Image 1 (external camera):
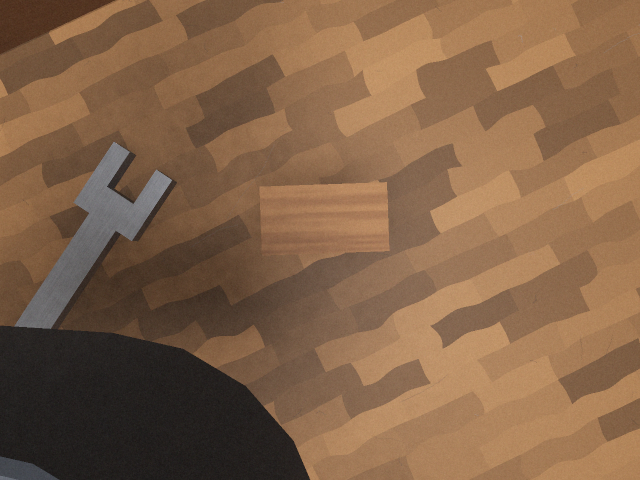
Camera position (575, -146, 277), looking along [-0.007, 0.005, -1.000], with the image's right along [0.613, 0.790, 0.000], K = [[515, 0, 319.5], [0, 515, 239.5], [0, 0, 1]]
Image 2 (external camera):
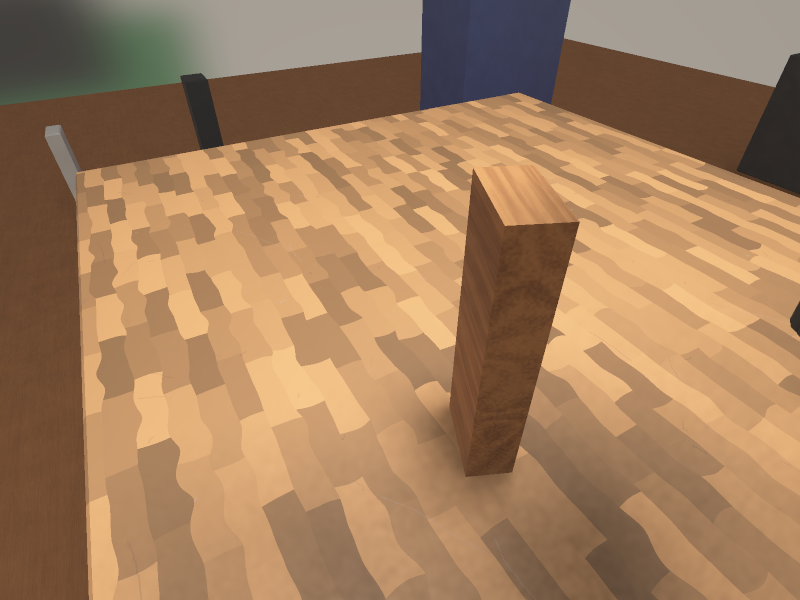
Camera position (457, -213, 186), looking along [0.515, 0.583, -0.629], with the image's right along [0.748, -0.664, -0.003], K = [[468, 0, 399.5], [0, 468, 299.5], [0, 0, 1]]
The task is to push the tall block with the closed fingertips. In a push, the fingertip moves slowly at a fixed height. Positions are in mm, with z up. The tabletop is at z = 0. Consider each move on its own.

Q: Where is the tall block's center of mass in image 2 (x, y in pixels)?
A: (495, 341)

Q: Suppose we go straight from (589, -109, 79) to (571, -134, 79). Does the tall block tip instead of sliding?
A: Yes

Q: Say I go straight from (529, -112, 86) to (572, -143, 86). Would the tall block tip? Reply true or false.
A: true
